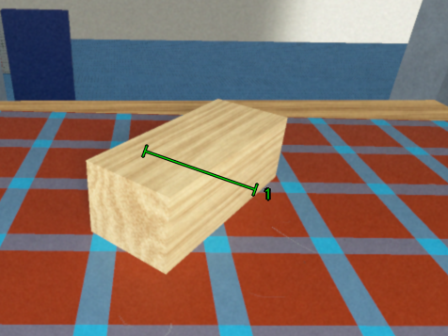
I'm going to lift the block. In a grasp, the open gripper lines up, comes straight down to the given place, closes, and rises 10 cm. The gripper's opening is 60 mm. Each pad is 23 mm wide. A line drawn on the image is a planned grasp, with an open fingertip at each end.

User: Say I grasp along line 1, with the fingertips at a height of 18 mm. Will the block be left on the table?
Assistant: No.
